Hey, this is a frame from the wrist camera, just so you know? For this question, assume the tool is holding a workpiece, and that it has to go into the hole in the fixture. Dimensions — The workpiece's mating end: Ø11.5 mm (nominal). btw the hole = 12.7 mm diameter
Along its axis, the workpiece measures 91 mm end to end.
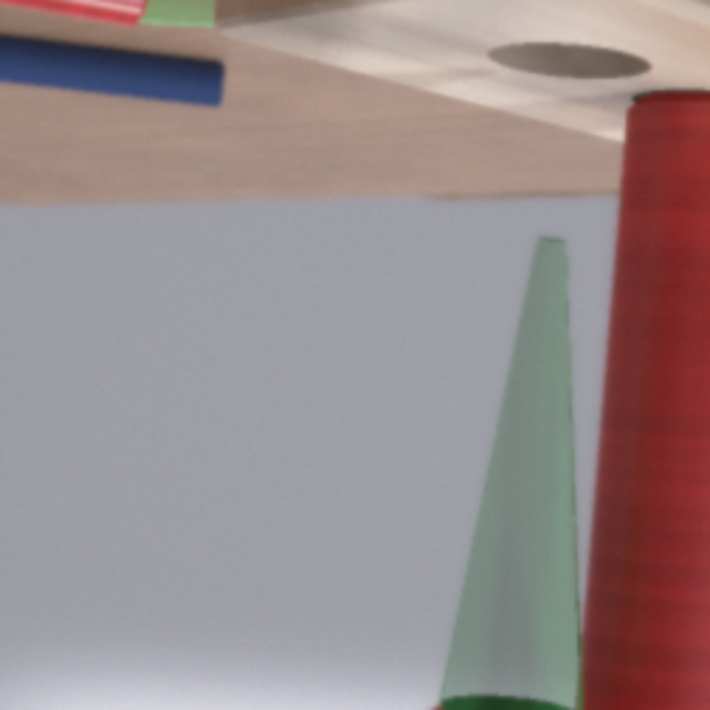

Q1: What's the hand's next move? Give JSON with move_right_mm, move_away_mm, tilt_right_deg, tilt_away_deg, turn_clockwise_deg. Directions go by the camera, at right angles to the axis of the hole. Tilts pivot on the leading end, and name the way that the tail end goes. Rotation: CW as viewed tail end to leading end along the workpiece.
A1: {"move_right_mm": 0.2, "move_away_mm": 0.1, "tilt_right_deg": 0, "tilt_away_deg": 0, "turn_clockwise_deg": 0}
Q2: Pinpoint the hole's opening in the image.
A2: [569, 61]
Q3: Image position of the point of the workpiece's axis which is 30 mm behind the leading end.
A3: [518, 623]
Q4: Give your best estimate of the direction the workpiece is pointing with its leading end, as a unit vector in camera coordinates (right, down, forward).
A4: [0.09, -1.00, -0.04]
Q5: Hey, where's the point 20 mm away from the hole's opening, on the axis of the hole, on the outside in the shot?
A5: [547, 320]
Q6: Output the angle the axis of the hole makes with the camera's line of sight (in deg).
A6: 78°
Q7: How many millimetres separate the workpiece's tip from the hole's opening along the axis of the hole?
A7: 14 mm
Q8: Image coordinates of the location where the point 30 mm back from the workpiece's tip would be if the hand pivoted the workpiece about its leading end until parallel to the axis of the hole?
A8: [519, 623]
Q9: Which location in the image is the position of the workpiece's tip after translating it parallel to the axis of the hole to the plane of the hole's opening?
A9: [566, 61]
